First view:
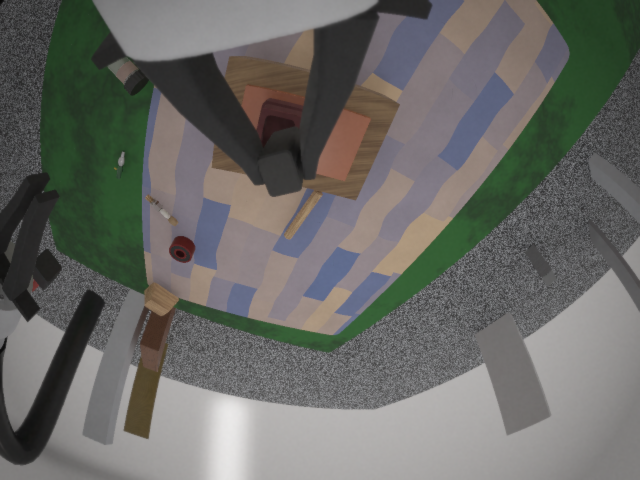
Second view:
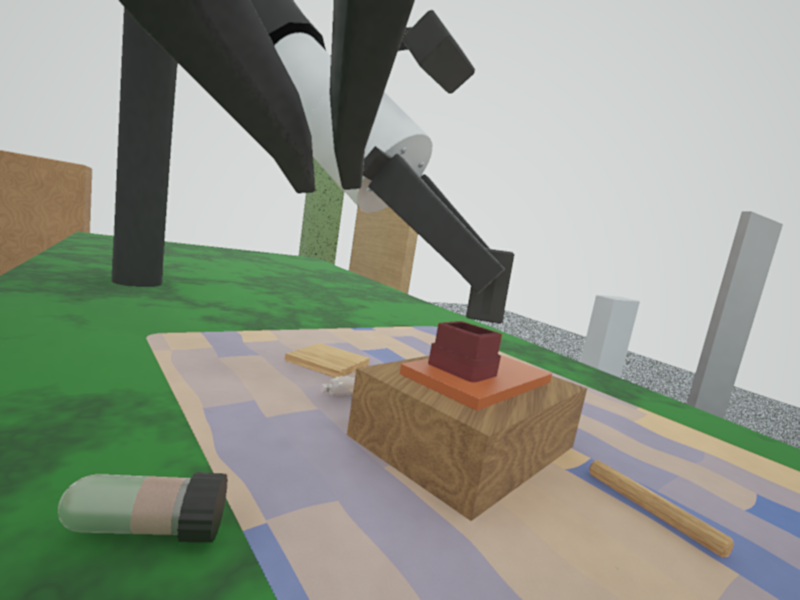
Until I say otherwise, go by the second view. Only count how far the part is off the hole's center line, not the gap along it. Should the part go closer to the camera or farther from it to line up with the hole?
Closer

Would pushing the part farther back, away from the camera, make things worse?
Yes

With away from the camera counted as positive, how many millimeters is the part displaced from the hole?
7.4 mm

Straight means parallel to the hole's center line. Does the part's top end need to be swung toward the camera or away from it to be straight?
The top end needs to be swung away from the camera.

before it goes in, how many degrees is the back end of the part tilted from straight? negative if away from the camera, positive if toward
+3°

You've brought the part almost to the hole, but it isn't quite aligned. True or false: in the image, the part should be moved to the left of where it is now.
True
